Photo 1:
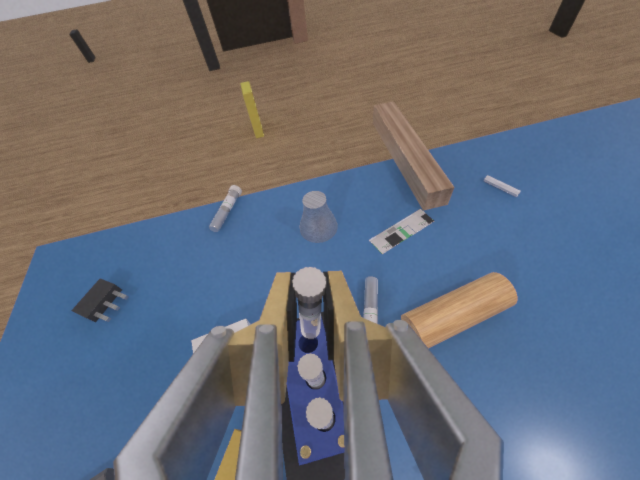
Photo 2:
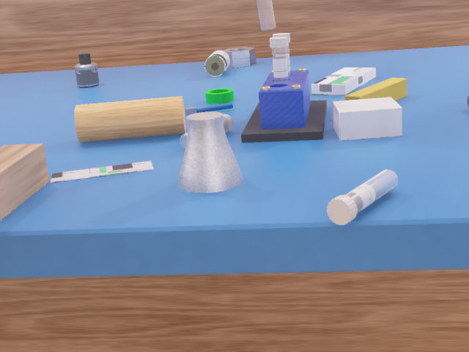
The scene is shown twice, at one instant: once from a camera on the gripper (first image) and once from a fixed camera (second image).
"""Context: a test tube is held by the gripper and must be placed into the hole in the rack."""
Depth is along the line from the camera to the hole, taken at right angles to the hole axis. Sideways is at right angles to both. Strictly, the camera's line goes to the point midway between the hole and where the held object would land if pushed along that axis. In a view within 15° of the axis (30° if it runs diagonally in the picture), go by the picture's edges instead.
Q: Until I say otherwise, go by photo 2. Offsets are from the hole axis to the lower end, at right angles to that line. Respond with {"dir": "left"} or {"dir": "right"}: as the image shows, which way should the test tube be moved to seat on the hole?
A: {"dir": "right"}
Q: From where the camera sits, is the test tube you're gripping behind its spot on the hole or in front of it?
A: Behind
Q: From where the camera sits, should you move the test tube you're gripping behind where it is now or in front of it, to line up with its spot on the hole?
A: In front
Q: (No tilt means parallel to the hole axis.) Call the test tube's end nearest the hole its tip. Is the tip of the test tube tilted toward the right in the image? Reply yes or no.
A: yes
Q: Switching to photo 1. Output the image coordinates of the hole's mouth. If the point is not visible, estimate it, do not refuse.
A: (308, 342)
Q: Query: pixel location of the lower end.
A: (310, 329)
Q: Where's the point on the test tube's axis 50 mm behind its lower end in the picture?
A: (309, 294)
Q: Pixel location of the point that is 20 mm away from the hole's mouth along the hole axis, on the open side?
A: (304, 334)
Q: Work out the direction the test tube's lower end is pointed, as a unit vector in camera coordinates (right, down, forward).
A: [-0.02, 0.58, 0.81]
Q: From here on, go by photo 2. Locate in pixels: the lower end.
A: (268, 29)
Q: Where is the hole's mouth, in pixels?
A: (278, 85)
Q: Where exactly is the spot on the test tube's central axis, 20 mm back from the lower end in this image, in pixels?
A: (264, 4)
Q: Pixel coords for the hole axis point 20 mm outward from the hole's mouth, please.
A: (276, 60)
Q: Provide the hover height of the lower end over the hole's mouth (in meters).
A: 0.0444 m
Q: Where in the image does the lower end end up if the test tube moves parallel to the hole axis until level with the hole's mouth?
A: (272, 84)
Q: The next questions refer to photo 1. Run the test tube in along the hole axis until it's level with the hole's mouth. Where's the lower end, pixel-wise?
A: (317, 349)
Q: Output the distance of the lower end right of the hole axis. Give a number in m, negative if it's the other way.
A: 0.0045
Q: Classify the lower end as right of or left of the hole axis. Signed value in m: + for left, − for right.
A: -0.0045
